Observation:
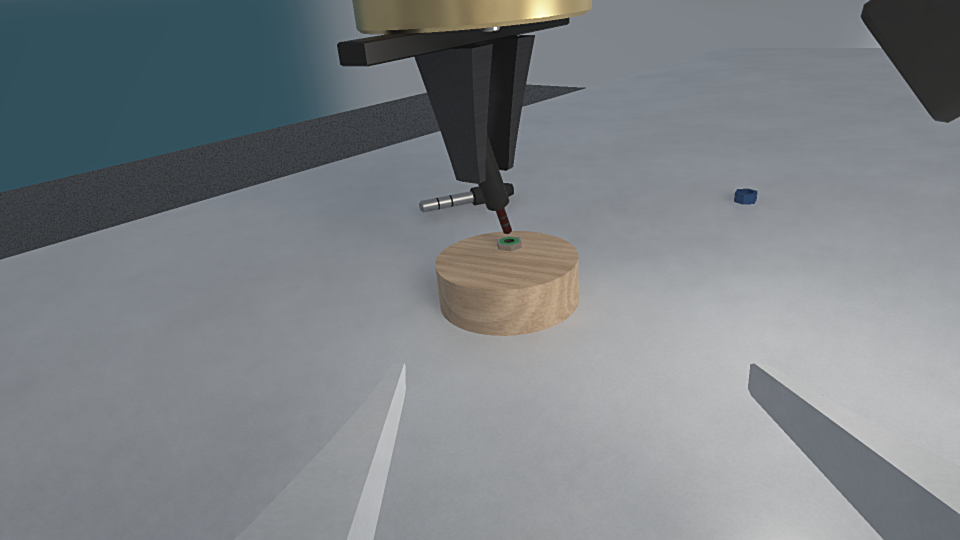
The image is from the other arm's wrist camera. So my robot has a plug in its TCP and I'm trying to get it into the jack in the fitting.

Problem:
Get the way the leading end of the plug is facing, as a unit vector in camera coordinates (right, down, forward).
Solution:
[0.30, 0.72, 0.63]
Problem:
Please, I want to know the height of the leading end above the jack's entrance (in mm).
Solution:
4.5 mm
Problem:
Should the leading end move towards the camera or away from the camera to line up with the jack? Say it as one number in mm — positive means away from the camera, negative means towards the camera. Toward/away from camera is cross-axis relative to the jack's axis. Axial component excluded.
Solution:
+2.1
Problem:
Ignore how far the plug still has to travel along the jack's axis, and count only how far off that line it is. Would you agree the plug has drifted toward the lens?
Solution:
Yes
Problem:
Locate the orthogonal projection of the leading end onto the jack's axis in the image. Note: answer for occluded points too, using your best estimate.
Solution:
x=508, y=230
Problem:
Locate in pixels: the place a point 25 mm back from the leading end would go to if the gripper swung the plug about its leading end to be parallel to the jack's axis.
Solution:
x=503, y=167
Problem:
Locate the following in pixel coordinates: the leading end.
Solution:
x=508, y=232
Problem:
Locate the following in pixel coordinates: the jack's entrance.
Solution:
x=509, y=240
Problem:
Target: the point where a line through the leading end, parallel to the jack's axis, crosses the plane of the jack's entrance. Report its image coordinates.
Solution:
x=508, y=243
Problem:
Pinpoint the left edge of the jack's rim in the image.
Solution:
x=503, y=241
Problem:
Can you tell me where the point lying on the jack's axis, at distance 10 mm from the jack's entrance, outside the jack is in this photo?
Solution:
x=507, y=216
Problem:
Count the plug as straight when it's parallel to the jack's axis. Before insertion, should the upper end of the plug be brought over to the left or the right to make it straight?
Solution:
right
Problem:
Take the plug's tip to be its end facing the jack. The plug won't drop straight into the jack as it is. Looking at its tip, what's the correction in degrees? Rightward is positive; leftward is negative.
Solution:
-12.6°
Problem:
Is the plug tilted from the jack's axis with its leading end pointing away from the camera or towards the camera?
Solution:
Away
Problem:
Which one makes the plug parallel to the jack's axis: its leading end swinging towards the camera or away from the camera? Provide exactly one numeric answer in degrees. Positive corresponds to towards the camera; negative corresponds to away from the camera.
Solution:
+16.7
